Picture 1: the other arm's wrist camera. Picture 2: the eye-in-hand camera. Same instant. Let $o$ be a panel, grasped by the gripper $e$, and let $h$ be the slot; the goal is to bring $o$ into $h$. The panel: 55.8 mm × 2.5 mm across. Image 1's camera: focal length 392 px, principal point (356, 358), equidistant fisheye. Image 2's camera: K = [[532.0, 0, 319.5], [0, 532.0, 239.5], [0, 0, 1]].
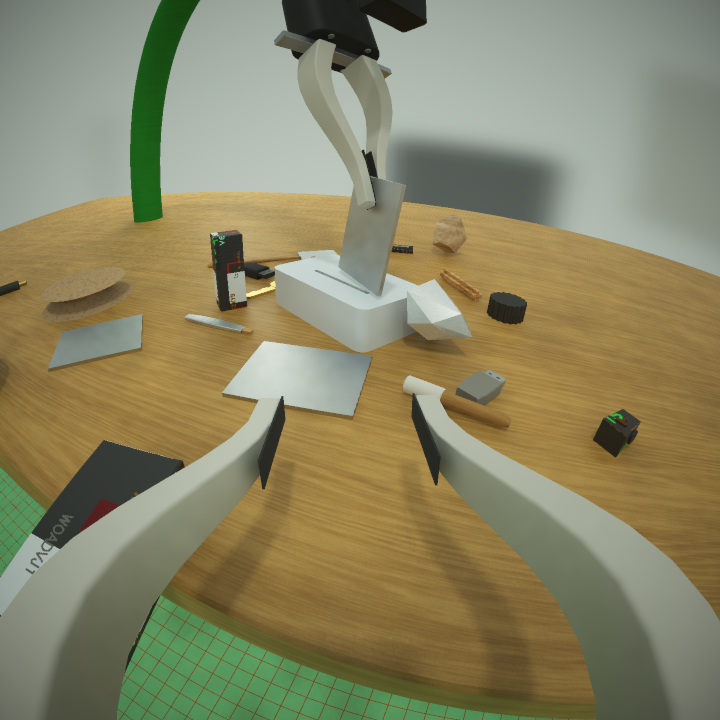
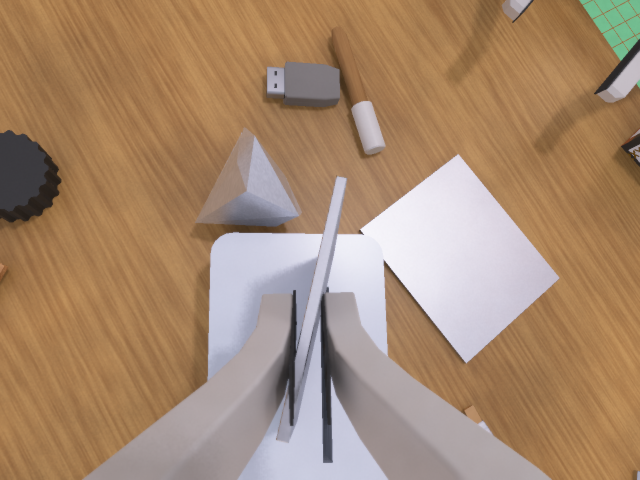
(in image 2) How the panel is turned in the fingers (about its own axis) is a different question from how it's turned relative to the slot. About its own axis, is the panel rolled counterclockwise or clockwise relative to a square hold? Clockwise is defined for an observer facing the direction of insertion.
clockwise
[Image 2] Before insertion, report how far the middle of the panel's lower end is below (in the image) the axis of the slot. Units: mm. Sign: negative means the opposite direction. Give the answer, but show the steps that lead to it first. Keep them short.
Leading end at (312, 332), slot at (326, 371)
Gap along the axis ≈ 3.0 mm
Pushed straight in, it lands at (311, 333)
Its miss has a component of 38.7 px up in the image
Scale that way ≈ 3.09 px/mm
Offset = 38.7 / 3.09 = 12.5 mm
So: -12.5
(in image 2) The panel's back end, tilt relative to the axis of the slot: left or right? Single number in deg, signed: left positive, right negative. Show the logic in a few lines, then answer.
Leading end at (312, 332)
50 mm back along its center line: (313, 311)
If it were straight, that would be at (343, 324)
The difference has a component of 29.3 px left
At about 4.17 px/mm, that's 29.3 / 4.17 = 7.0 mm
Its back end leans asin(7.0 / 50) = 8° that way, so its leading end points right
So: 8
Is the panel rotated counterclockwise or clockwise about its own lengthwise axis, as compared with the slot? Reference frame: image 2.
clockwise
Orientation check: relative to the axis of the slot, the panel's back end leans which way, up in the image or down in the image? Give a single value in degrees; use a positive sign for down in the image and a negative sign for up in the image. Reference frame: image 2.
-3
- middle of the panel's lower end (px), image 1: (357, 280)
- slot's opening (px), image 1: (340, 280)
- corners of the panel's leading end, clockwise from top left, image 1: (338, 267), (341, 267), (381, 296), (377, 296)
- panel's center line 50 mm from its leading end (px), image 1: (373, 205)
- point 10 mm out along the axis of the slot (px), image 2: (331, 372)
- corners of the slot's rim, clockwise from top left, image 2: (319, 286), (328, 286), (332, 462), (323, 463)
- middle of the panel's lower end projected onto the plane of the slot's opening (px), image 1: (357, 284)
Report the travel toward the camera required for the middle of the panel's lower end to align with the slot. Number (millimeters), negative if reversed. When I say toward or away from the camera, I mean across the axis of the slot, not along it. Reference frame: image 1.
-6.5
